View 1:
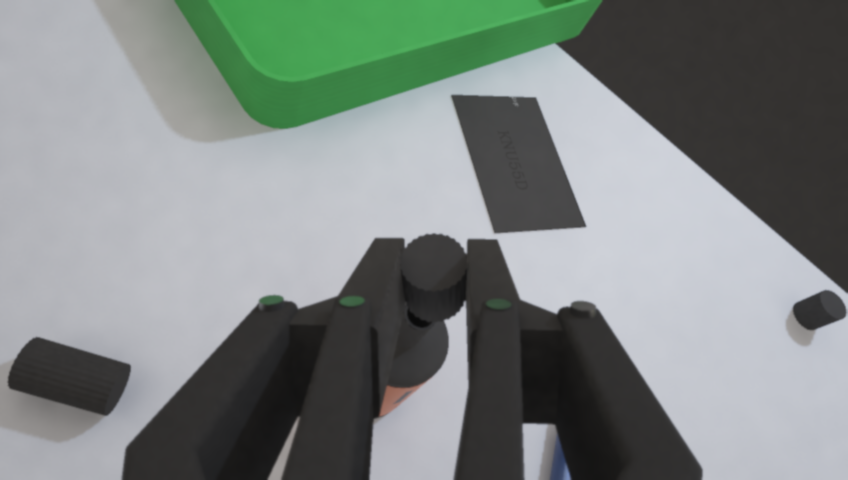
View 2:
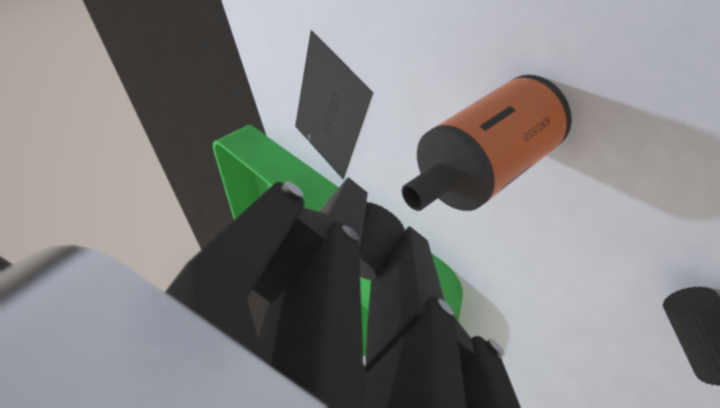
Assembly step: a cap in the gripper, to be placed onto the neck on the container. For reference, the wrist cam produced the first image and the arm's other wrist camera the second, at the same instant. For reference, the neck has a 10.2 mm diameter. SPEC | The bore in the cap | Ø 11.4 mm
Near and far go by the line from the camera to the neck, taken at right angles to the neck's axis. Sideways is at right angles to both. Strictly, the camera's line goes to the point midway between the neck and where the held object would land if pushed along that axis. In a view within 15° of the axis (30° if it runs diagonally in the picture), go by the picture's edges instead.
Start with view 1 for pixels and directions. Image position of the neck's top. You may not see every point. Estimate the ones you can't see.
(420, 314)
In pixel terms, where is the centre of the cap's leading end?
(435, 294)
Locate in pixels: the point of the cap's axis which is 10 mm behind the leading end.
(434, 276)
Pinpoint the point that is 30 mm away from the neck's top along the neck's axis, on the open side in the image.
(456, 271)
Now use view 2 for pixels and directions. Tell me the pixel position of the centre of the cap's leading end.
(381, 219)
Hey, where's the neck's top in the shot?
(412, 198)
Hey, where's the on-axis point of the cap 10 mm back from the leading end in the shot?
(365, 244)
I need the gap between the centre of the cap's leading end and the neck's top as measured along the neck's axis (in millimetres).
13.6
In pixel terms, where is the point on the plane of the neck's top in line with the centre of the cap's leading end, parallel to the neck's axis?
(411, 198)
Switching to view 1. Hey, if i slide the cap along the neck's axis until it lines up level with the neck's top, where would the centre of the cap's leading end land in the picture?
(420, 311)
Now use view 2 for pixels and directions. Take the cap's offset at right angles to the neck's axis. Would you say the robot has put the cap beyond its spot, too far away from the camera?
Yes
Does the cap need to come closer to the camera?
Yes.
